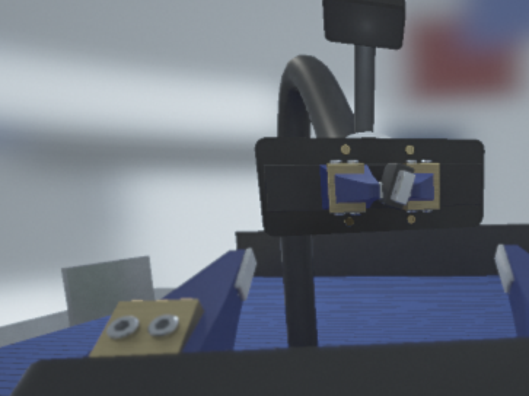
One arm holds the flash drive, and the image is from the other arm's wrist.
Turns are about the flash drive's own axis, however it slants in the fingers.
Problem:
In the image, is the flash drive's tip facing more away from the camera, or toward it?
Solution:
toward

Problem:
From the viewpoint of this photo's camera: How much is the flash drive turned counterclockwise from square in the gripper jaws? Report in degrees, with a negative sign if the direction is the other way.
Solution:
-20

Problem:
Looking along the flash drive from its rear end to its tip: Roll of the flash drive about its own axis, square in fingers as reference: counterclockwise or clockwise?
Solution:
counterclockwise

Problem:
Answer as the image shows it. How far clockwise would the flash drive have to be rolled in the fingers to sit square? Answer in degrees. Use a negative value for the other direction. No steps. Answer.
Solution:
-20
